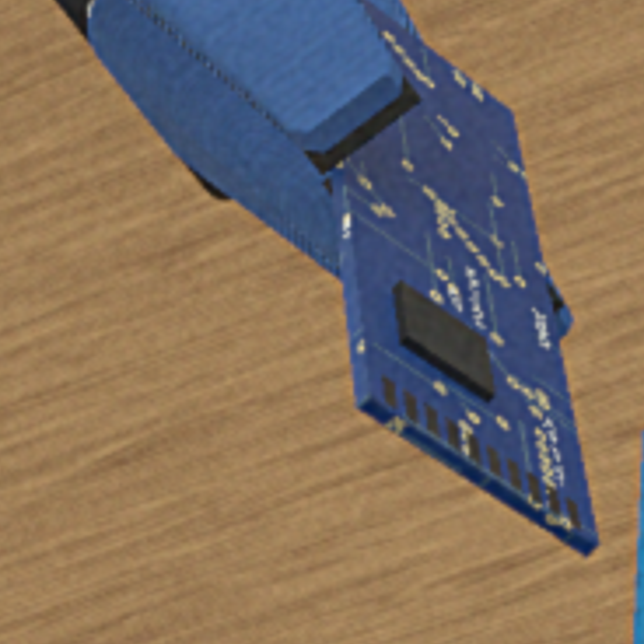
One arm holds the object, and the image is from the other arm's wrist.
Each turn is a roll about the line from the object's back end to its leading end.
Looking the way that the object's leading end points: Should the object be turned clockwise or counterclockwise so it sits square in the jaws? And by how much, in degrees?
Counterclockwise, 18°
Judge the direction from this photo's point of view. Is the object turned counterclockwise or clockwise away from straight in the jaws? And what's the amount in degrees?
Counterclockwise, 18°
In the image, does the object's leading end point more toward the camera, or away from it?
Toward
